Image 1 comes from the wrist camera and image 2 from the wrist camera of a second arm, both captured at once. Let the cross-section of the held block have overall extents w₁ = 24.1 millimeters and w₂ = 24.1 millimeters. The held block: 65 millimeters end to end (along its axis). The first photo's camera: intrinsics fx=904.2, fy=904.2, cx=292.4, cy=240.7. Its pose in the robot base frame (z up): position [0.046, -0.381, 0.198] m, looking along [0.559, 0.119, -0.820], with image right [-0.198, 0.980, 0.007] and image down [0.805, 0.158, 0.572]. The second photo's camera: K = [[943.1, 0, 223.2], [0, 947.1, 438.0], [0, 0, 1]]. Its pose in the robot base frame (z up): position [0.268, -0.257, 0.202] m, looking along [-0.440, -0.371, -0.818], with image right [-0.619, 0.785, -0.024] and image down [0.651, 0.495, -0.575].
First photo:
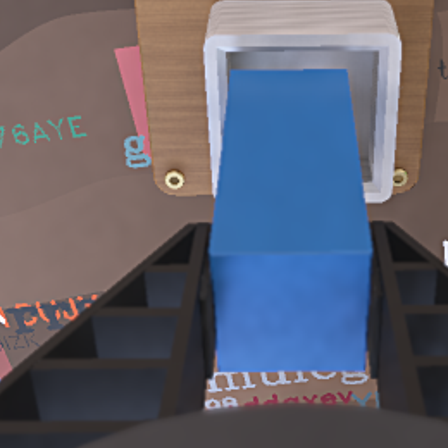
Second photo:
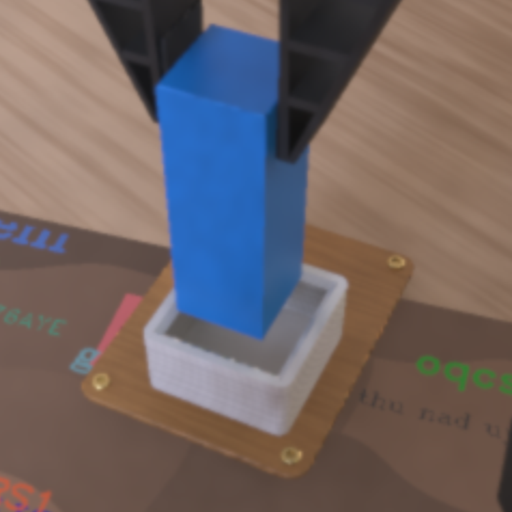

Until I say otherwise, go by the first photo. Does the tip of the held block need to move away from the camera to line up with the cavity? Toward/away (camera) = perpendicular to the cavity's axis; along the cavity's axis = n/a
Yes
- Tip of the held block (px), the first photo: (289, 121)
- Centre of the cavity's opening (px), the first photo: (302, 123)
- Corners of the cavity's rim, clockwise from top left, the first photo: (225, 55), (380, 54), (373, 186), (232, 187)
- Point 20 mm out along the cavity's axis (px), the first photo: (304, 170)
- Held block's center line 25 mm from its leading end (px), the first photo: (289, 181)
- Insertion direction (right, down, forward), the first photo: [-0.01, -0.57, 0.82]
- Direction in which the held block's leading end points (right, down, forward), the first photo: [-0.01, -0.57, 0.82]
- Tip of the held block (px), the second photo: (239, 294)
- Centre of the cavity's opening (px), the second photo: (247, 306)
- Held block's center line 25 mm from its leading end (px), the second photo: (238, 220)
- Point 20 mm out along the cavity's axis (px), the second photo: (247, 249)
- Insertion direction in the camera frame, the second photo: [0.02, 0.58, 0.82]
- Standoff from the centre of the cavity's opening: 2 mm
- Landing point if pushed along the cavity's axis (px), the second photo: (239, 299)
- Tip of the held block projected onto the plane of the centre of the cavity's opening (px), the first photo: (289, 117)
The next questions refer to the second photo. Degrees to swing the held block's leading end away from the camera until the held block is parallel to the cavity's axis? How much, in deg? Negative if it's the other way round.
0
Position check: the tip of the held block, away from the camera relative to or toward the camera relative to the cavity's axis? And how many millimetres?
Away, 3 mm
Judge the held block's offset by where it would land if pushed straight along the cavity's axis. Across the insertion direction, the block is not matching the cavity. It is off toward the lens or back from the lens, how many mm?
Back from the lens, 3 mm.
